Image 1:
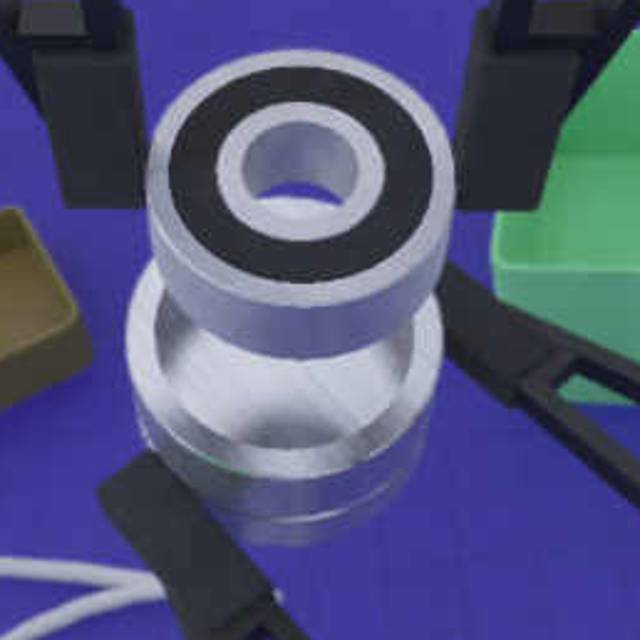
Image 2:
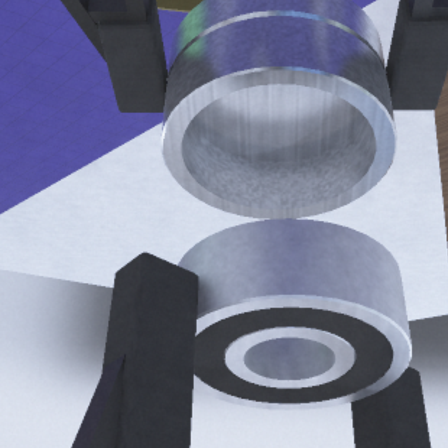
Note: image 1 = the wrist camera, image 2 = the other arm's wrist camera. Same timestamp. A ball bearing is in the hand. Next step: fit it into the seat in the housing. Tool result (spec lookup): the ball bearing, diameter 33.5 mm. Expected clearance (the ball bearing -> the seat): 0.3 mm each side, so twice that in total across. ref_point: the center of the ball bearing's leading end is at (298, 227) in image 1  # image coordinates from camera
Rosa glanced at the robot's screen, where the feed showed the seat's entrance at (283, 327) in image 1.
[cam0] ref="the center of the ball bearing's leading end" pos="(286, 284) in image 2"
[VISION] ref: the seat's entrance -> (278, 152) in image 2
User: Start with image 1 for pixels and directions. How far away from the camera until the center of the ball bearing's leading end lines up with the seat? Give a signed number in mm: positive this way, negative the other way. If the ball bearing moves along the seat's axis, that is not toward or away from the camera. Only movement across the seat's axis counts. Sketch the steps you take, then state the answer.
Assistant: Image 1: leading end at (298, 227), seat at (283, 327)
Image 2: leading end at (286, 284), seat at (278, 152)
Let g be the gap along the axis, d the offset away from image 1's camera, and s the offset to the right in image 1
s ≈ 1.4 mm
In image 1 it looks 11.2 mm out along the axis: 0.48 g + 0.88 d - 0.01 s = 11.2
In image 2 it looks 19.6 mm out along the axis: 0.77 g + 0.46 d - 0.44 s = 19.6
Solving: g = 27.7 mm, d = -2.3 mm
Answer: +2.3
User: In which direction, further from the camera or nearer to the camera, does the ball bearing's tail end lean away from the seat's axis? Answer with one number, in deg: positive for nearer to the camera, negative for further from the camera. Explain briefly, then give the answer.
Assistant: Leading end at (298, 227)
10 mm back along its center line: (299, 177)
If it were straight, that would be at (299, 177)
The difference has a component of 0.0 px further from the camera
At about 7.63 px/mm, that's 0.0 / 7.63 = 0.0 mm
Its tail end leans asin(0.0 / 10) = 0° that way
Answer: 0
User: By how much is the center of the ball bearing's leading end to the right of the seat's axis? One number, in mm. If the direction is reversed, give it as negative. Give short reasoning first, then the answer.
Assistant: Leading end at (298, 227), seat at (283, 327)
Gap along the axis ≈ 27.6 mm
Pushed straight in, it lands at (294, 344)
Its miss has a component of 10.9 px to the right
Scale that way ≈ 7.71 px/mm
Offset = 10.9 / 7.71 = 1.4 mm
Answer: +1.4
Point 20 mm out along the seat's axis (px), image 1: (285, 245)
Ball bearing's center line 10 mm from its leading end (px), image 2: (289, 348)
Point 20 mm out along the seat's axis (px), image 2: (281, 250)
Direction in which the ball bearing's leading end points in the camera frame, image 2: [0.02, -0.69, 0.72]
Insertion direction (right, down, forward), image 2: [0.02, -0.69, 0.72]
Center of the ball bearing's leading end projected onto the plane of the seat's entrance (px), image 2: (281, 142)
